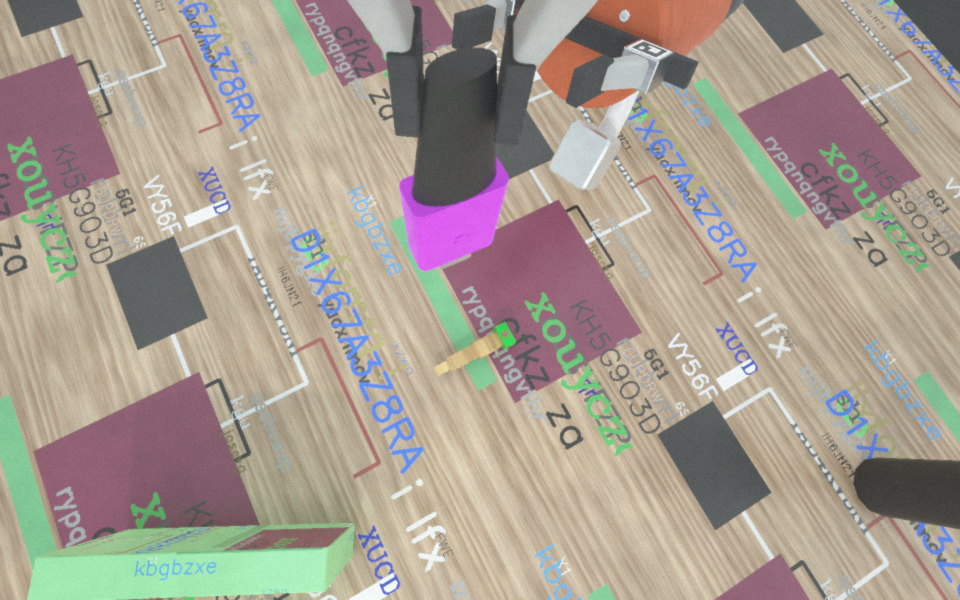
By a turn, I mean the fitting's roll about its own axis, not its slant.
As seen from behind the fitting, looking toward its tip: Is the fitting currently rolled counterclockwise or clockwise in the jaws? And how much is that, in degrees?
counterclockwise, 29 deg
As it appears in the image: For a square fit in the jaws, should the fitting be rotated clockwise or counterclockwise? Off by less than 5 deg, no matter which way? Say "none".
clockwise
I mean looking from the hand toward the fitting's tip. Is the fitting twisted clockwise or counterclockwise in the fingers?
counterclockwise
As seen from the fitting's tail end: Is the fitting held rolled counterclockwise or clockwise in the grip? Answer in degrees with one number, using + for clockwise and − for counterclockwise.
-29
